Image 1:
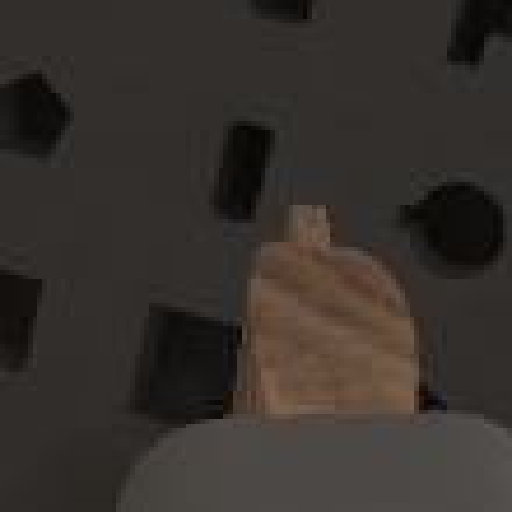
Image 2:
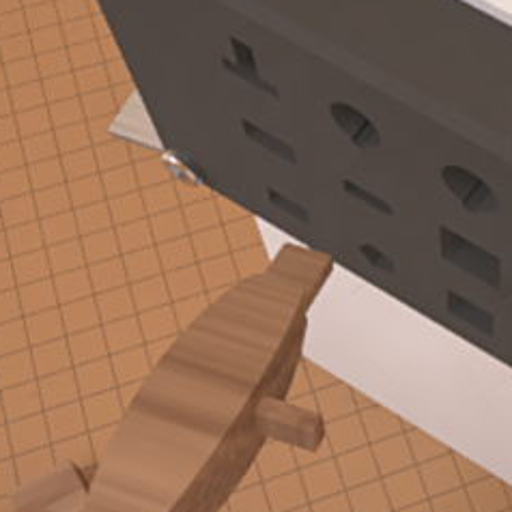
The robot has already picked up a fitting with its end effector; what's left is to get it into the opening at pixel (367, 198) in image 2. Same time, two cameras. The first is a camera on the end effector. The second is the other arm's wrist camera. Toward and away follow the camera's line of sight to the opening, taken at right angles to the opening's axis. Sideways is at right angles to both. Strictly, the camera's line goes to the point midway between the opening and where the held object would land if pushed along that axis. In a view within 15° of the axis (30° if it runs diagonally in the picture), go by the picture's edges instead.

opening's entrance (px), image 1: (240, 173)
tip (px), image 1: (301, 246)
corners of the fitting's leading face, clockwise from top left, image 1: (290, 202), (325, 206), (312, 290), (277, 287)
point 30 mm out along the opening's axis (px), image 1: (137, 227)
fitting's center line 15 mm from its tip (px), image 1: (313, 345)
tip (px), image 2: (309, 255)
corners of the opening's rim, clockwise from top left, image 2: (343, 178), (389, 205), (391, 218), (345, 192)
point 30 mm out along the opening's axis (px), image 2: (203, 403)
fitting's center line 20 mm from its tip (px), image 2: (216, 397)
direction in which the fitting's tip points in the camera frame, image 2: [0.32, -0.69, 0.65]
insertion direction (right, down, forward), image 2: [0.53, -0.75, 0.40]
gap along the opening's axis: 1.2 cm
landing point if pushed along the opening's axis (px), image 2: (374, 174)
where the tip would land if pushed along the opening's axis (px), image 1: (332, 223)
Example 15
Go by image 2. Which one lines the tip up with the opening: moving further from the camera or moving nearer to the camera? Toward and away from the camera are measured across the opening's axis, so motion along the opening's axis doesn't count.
further
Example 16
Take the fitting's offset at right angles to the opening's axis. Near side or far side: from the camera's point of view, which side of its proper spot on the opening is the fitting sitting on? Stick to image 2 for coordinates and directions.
Near side
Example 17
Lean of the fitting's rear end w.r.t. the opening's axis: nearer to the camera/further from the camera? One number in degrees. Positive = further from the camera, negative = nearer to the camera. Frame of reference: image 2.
-19
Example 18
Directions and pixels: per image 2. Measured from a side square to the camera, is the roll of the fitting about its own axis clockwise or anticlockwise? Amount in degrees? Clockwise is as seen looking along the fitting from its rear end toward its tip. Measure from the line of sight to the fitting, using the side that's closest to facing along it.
25 deg anticlockwise
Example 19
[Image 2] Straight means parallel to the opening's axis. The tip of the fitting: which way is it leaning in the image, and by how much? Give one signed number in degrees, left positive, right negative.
5°
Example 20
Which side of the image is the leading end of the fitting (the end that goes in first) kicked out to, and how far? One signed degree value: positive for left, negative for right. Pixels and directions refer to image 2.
5°
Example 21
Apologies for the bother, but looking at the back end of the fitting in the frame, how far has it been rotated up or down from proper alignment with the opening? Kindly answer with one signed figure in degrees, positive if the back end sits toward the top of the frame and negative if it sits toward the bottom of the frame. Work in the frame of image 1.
-15°
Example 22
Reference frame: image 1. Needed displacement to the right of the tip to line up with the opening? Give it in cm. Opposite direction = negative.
-0.6
